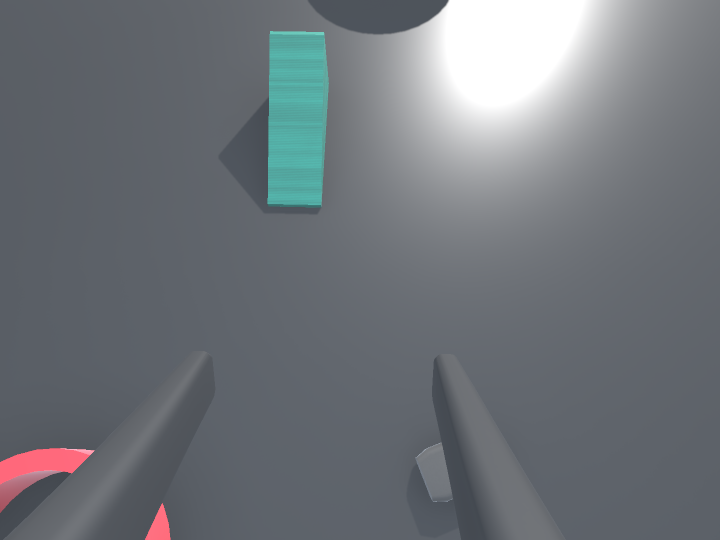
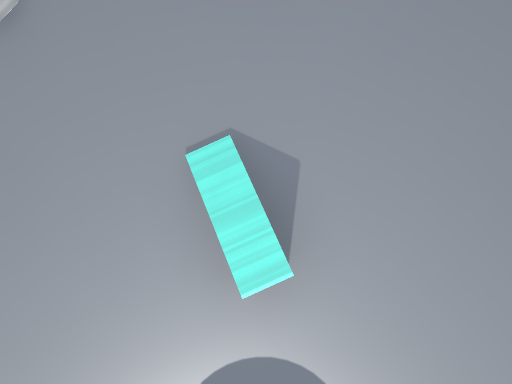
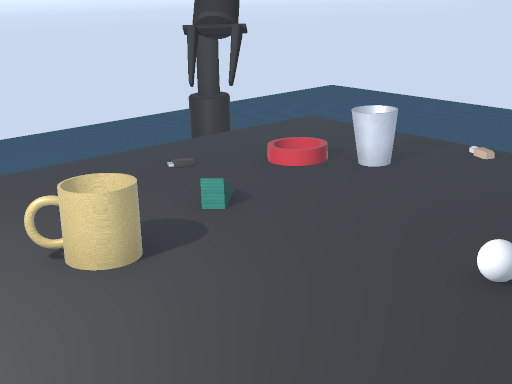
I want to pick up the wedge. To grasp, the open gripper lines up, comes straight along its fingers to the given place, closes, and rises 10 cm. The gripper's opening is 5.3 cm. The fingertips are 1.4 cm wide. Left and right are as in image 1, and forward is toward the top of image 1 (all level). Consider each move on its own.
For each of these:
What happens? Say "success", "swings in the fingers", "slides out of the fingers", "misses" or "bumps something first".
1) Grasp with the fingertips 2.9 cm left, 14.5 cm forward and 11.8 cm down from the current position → success
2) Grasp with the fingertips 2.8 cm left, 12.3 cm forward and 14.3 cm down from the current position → bumps something first
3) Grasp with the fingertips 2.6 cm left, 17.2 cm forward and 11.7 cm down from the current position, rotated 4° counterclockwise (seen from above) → success
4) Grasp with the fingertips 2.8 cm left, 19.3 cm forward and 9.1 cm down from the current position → success
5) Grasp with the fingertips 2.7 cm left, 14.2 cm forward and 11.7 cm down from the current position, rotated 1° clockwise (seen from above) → success
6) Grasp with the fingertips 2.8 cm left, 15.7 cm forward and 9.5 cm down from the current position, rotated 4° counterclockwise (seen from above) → misses
